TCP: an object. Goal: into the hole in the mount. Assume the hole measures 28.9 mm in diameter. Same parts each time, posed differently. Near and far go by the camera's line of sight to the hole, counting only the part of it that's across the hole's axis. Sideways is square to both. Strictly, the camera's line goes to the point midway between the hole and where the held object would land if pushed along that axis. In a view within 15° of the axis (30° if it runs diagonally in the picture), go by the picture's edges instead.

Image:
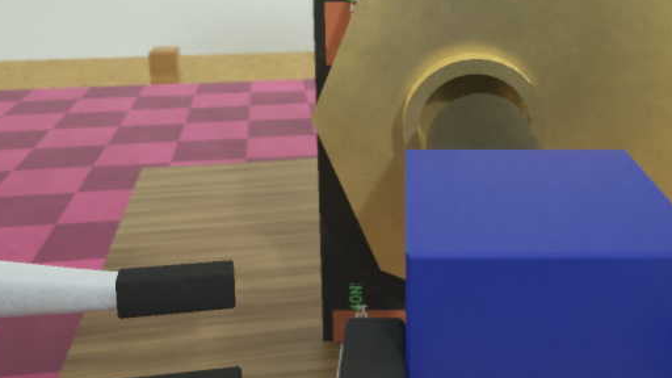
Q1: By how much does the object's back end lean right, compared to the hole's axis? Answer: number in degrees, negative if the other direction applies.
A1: 0
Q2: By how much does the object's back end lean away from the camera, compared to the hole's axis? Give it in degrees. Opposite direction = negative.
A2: 0
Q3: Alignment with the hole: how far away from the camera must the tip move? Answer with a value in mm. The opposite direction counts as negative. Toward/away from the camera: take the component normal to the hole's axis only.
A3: 0
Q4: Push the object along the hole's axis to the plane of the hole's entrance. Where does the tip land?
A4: (474, 129)

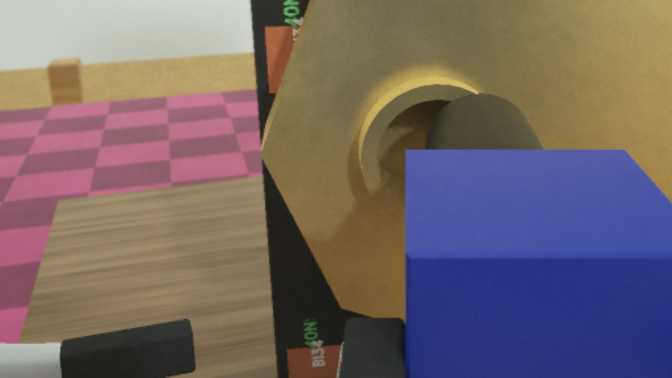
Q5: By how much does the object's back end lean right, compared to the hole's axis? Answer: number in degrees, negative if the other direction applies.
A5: -6
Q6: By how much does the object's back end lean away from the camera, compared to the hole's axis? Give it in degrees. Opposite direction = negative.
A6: -4
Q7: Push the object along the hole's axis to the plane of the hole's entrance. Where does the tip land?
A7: (475, 140)

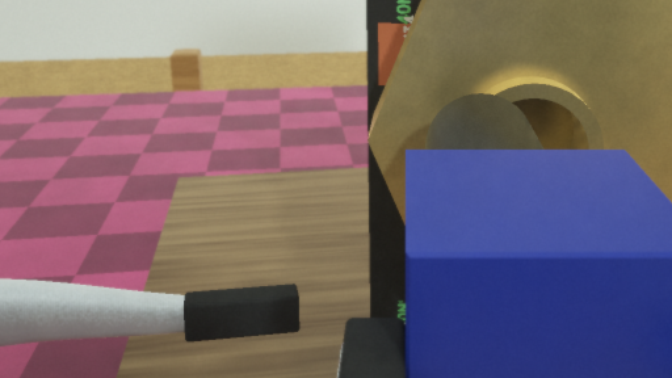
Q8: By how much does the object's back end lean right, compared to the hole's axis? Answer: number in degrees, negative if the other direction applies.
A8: 1
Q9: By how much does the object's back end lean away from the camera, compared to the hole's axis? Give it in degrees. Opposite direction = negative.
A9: 0
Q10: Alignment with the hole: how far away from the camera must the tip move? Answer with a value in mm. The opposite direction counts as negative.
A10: 11
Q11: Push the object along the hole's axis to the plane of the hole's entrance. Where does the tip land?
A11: (475, 130)

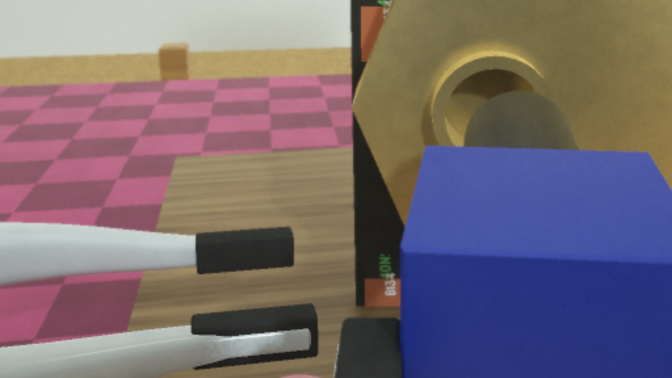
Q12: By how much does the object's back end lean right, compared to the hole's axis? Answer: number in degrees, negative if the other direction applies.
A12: -5
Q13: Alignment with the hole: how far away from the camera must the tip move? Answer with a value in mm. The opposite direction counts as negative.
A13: 6
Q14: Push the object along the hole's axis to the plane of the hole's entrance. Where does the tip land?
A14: (496, 96)

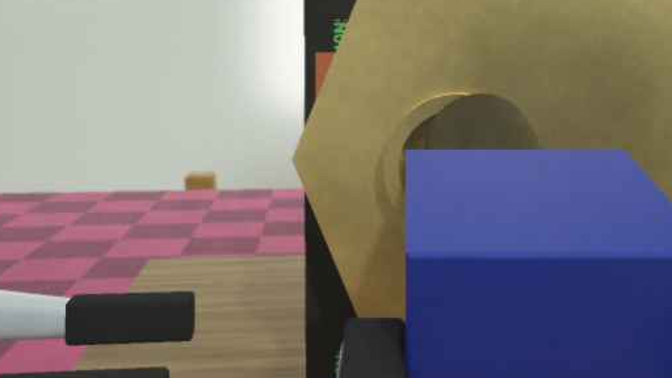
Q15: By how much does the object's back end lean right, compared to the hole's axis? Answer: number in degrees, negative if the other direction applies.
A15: 3
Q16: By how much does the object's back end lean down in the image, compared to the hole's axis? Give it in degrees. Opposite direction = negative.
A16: 10
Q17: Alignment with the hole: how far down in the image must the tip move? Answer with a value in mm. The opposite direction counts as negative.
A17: 6
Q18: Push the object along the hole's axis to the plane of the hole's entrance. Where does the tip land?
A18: (478, 143)

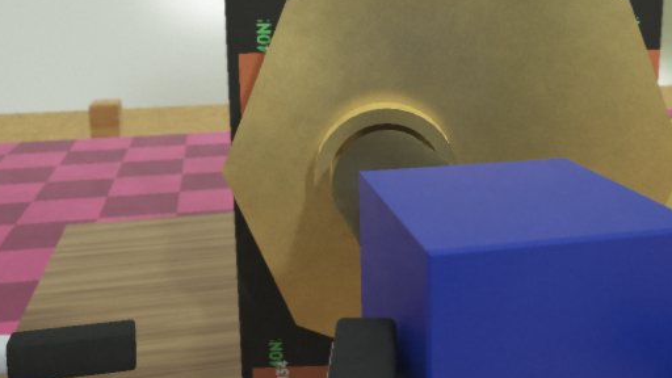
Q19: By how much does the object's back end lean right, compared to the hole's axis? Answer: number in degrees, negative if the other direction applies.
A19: 11
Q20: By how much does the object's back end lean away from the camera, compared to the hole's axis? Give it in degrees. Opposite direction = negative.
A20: -1
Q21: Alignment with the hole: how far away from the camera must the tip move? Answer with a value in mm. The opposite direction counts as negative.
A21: 3
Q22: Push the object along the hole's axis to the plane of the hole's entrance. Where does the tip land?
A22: (383, 168)

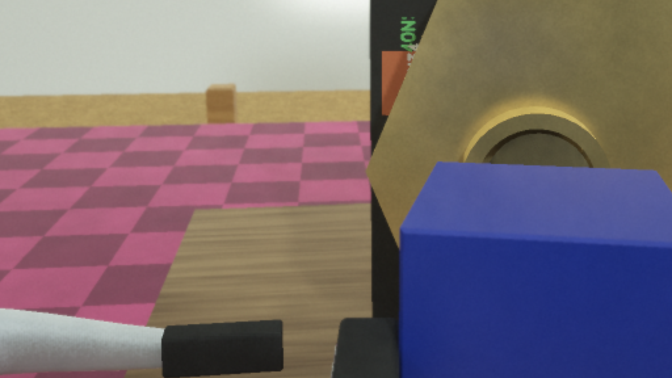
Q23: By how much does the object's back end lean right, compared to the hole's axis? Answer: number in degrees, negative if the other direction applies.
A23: -4
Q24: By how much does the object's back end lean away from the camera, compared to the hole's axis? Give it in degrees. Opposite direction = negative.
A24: -5
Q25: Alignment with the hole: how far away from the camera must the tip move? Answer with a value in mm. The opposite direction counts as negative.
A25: 1
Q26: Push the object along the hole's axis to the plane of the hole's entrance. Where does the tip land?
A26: (536, 182)

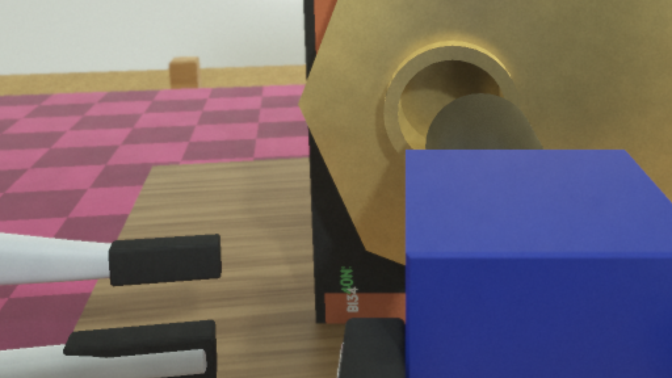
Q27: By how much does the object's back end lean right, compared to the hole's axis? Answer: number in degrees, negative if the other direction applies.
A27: 2
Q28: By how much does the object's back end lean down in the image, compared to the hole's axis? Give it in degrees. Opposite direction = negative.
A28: 1
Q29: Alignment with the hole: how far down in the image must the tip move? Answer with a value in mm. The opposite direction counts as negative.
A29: -2
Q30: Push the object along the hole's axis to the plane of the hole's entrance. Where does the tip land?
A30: (473, 120)
